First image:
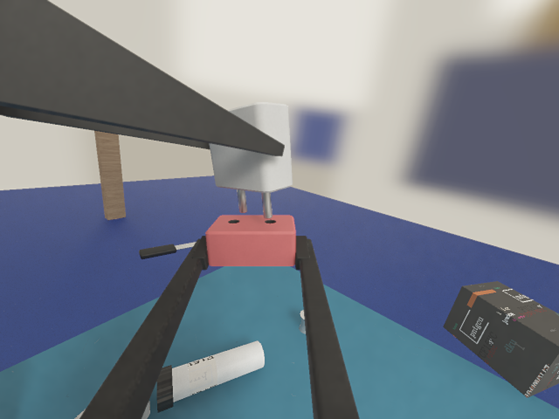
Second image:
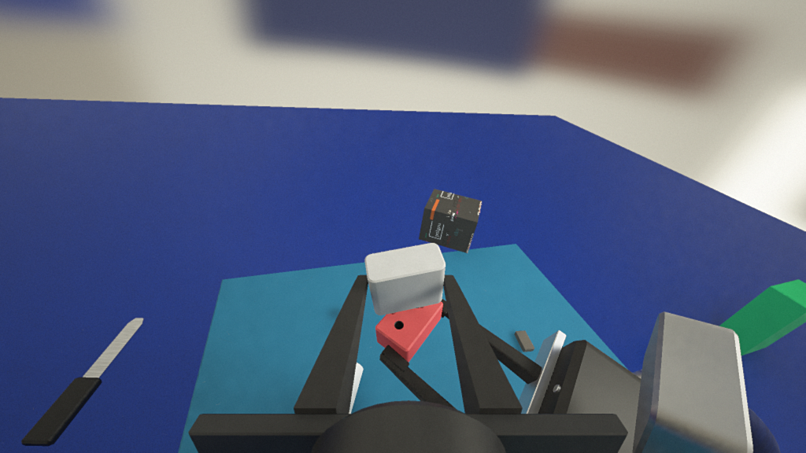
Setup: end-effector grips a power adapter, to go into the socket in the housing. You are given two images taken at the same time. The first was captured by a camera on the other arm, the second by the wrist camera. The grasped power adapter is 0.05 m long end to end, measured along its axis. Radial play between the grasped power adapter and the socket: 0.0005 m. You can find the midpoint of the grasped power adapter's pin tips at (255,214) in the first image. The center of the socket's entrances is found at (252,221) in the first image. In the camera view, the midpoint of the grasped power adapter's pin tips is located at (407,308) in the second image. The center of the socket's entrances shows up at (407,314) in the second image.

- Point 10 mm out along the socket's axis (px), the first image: (251,203)
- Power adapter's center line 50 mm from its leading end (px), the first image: (243,111)
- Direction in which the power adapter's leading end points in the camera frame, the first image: [0.07, 0.96, 0.28]
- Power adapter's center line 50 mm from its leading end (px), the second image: (404,261)
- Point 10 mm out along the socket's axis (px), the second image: (408,305)
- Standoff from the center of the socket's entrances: 0.32 cm
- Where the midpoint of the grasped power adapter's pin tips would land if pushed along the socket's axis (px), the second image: (407,311)
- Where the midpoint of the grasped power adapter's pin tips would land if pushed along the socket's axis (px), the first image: (255,220)
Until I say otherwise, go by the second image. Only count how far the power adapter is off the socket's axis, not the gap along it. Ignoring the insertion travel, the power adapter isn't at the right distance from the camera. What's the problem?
It's too far from the camera.
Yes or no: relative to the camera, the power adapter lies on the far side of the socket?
Yes
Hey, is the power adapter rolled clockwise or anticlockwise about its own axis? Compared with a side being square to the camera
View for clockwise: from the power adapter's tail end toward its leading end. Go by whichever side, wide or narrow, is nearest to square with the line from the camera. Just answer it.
Anticlockwise
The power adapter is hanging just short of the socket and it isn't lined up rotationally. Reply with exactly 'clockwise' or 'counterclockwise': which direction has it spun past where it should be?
clockwise
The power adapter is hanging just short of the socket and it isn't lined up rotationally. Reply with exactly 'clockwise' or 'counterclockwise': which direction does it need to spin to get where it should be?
counterclockwise
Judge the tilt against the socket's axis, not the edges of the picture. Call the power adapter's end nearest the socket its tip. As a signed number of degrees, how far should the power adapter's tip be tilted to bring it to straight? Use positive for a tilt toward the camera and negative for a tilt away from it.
+3.5°
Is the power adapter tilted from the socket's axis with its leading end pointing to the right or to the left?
Right
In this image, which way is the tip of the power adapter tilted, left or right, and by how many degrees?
Right, 2.2 degrees
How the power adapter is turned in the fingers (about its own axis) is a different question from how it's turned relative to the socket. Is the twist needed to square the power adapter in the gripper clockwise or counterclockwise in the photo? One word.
clockwise
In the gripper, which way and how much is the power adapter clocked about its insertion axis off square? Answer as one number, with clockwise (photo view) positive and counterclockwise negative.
-11.8°
